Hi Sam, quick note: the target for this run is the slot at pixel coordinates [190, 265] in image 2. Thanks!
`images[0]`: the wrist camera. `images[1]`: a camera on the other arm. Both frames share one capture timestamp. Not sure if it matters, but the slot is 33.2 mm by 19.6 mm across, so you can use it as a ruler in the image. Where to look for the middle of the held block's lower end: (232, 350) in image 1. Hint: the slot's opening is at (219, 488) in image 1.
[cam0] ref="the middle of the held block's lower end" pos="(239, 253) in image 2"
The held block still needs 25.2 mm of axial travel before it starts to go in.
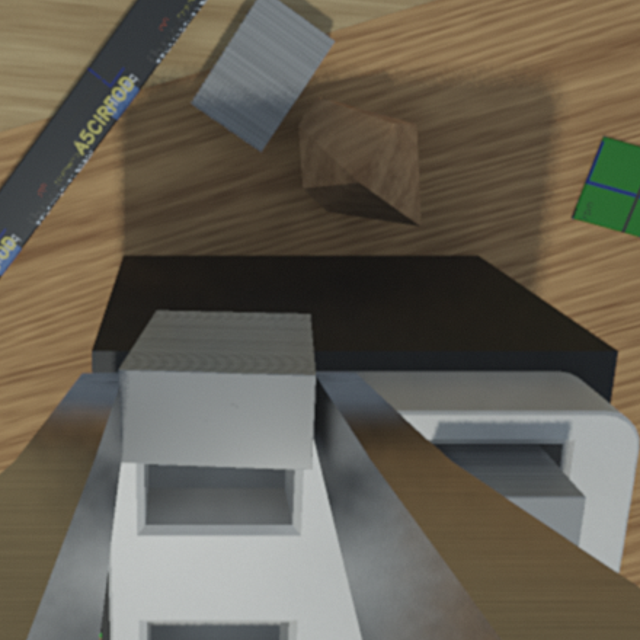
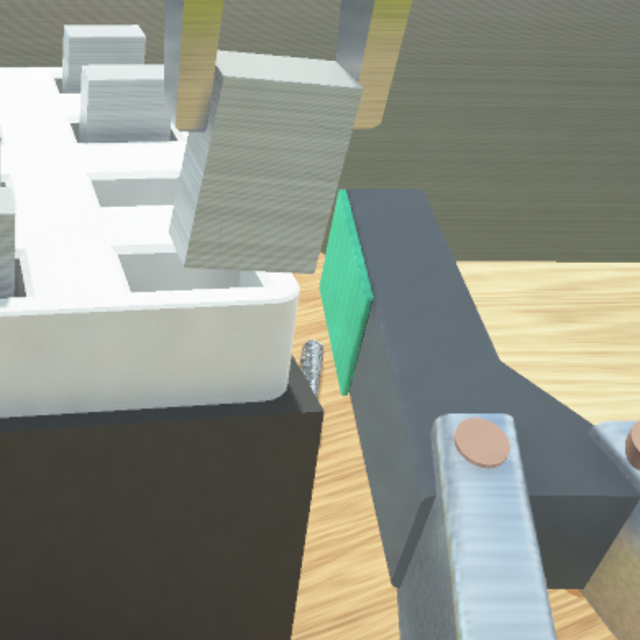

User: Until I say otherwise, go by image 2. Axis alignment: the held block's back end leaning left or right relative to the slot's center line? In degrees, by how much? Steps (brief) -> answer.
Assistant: Leading end at (239, 253)
30 mm back along its center line: (270, 120)
If it were straight, that would be at (254, 117)
The difference has a component of 16.7 px right
At about 5.18 px/mm, that's 16.7 / 5.18 = 3.2 mm
Its back end leans asin(3.2 / 30) = 6° that way, so its leading end points left
So: 6° right
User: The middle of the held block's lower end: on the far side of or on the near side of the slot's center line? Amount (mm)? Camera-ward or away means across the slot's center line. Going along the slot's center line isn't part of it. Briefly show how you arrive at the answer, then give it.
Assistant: Image 2: leading end at (239, 253), slot at (190, 265)
Image 1: leading end at (232, 350), slot at (219, 488)
Let g be the gap along the axis, d the offset away from image 2's camera, and s the offset to the right in image 2
s ≈ 10.8 mm
In image 2 it looks 3.5 mm out along the axis: 0.87 g + 0.49 d - 0.01 s = 3.5
In image 1 it looks -24.8 mm out along the axis: 0.42 g + 0.84 d - 0.34 s = -24.8
Solving: g = 25.5 mm, d = -37.9 mm
So: 37.9 mm to the near side
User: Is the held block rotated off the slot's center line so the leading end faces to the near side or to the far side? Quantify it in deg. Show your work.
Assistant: Leading end at (239, 253)
30 mm back along its center line: (270, 120)
If it were straight, that would be at (254, 117)
The difference has a component of 0.5 px to the near side
At about 1.85 px/mm, that's 0.5 / 1.85 = 0.3 mm
Its back end leans asin(0.3 / 30) = 1° that way, so its leading end points to the far side
So: 1° to the far side
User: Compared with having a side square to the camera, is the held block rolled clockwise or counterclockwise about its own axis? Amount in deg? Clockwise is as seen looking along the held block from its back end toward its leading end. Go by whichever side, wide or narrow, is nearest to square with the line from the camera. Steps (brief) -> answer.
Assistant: Across its leading end, its midline runs from (175, 249) to (302, 256)
Square to the camera, that would run from (174, 236) to (306, 269)
So it's rolled about 23° counterclockwise
So: 23° counterclockwise
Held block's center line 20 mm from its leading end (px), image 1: (225, 379)
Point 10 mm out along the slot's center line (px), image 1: (221, 508)
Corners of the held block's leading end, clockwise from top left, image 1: (156, 310), (310, 313), (307, 389), (157, 384)
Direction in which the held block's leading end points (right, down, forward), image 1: [0.10, -0.28, 0.95]
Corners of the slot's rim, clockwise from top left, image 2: (117, 248), (243, 243), (266, 283), (132, 288)
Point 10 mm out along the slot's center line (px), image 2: (193, 229)
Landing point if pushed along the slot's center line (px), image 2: (228, 356)
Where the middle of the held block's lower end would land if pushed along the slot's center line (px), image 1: (227, 315)
